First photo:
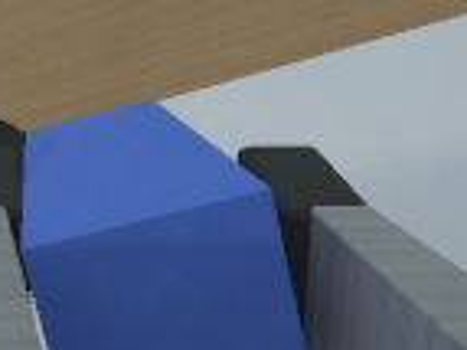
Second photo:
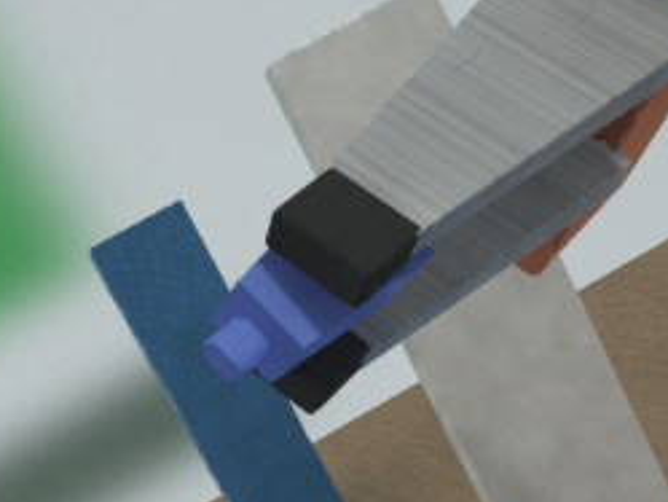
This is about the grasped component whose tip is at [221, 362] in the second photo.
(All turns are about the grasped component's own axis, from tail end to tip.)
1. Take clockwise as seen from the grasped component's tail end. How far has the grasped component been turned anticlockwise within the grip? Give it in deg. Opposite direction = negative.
15
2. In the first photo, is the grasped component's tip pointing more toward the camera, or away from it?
Away
